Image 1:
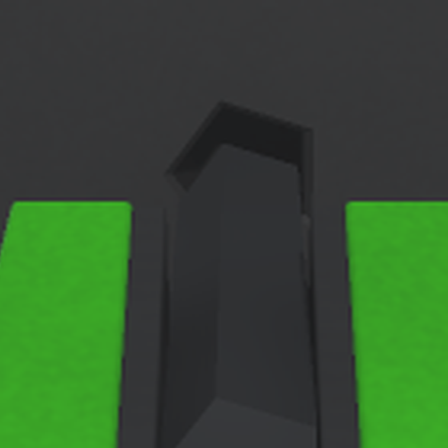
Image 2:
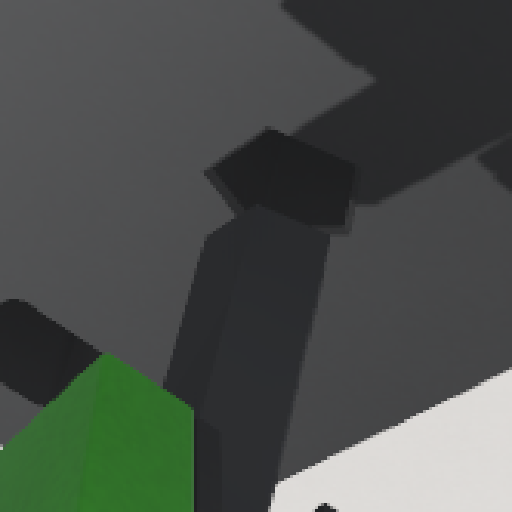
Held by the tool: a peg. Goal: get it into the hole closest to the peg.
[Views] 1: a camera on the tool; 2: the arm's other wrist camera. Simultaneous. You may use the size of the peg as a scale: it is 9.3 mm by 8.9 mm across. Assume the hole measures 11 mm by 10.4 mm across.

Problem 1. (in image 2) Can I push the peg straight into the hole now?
Yes. It's lined up and straight, so guide it straight in.
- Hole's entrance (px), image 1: [245, 175]
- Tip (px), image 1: [244, 202]
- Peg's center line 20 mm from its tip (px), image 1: [244, 309]
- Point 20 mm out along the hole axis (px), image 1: [246, 274]
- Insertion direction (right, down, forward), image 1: [0.00, -0.30, 0.95]
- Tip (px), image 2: [272, 250]
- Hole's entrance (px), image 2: [286, 189]
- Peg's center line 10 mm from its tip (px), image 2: [244, 358]
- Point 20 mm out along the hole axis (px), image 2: [231, 402]
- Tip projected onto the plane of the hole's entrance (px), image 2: [287, 190]
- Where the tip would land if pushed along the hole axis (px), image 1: [244, 175]
